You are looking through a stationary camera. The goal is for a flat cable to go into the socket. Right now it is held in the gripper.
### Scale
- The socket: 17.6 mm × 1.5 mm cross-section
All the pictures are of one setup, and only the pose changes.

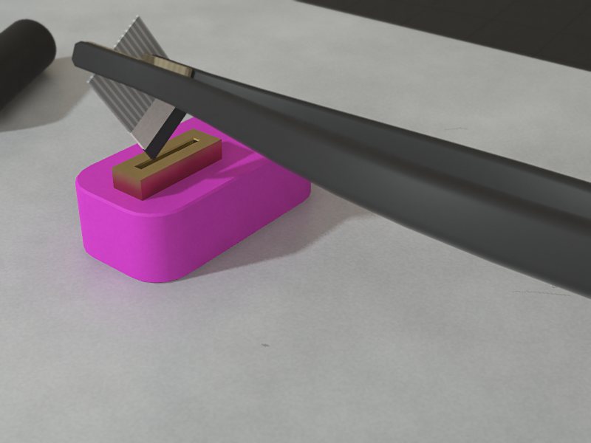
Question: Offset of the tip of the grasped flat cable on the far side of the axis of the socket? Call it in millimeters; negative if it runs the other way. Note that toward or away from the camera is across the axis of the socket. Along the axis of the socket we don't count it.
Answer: -1.9
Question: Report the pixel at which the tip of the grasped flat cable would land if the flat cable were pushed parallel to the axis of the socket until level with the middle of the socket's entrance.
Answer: (176, 156)
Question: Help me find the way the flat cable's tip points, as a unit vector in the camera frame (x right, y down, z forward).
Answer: [0.34, 0.50, 0.80]
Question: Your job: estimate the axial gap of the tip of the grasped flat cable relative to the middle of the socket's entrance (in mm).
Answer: 6.8

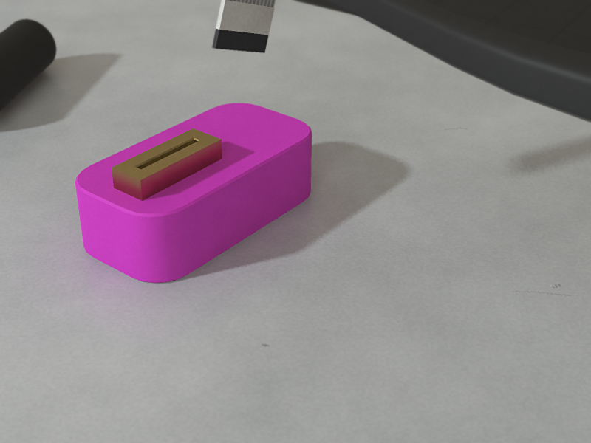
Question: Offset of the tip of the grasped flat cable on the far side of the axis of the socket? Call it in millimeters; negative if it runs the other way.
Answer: 3.1
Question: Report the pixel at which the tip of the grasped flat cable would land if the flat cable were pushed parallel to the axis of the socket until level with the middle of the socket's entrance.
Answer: (241, 143)
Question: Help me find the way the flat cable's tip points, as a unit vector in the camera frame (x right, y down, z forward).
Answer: [-0.22, 0.94, 0.26]
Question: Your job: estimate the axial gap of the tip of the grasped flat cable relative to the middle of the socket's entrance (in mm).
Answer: 22.1
